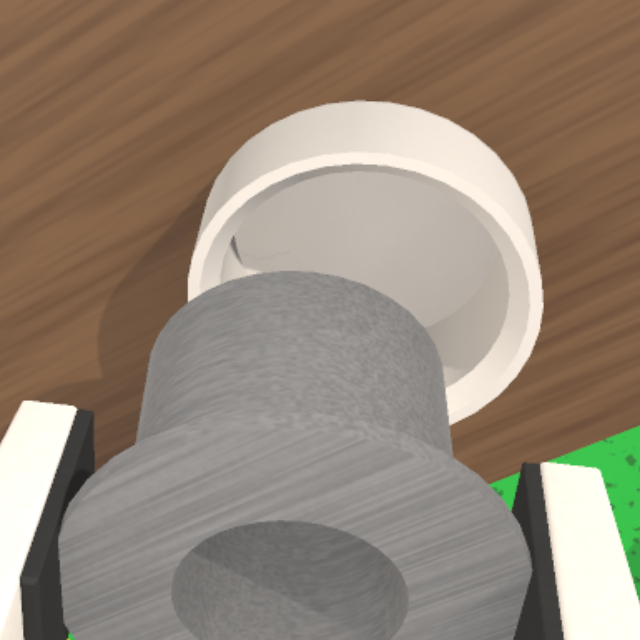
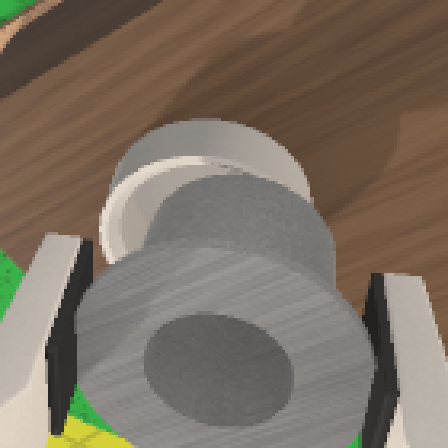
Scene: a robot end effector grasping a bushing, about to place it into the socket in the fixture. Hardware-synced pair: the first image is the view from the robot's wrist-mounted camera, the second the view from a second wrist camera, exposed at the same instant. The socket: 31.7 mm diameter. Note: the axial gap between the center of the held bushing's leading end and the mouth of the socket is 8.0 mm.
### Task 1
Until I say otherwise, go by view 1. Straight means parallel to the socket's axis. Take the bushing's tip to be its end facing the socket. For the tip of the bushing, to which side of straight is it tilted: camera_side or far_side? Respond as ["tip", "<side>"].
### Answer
["tip", "camera_side"]
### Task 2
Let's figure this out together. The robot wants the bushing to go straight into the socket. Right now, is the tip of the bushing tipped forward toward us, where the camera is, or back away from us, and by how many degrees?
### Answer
Forward toward us, 4 degrees.
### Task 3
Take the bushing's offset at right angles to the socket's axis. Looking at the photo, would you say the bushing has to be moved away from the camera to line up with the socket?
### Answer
No
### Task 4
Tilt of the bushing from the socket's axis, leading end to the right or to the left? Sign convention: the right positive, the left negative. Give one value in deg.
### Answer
-3
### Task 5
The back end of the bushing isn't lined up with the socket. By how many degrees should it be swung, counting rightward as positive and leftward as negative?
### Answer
-3°
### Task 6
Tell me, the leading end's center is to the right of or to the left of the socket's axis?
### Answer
left
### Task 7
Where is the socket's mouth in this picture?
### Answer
(361, 306)
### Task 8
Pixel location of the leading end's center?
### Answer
(294, 386)
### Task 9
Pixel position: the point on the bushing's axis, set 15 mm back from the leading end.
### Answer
(291, 495)
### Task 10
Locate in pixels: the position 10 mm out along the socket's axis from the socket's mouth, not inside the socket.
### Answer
(358, 364)
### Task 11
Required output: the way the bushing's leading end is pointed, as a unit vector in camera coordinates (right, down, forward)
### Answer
[0.08, -0.57, 0.82]
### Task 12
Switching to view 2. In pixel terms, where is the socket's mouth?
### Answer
(204, 242)
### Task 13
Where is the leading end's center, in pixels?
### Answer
(239, 253)
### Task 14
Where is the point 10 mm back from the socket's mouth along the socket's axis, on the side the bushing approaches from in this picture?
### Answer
(198, 281)
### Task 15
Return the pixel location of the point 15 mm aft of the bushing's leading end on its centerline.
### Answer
(228, 314)
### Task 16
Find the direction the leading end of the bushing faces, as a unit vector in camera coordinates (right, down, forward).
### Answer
[0.19, -0.44, 0.88]
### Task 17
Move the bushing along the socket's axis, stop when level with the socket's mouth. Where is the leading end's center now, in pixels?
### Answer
(242, 223)
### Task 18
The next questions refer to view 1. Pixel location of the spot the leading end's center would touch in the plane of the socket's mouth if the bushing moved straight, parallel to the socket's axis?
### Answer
(299, 340)
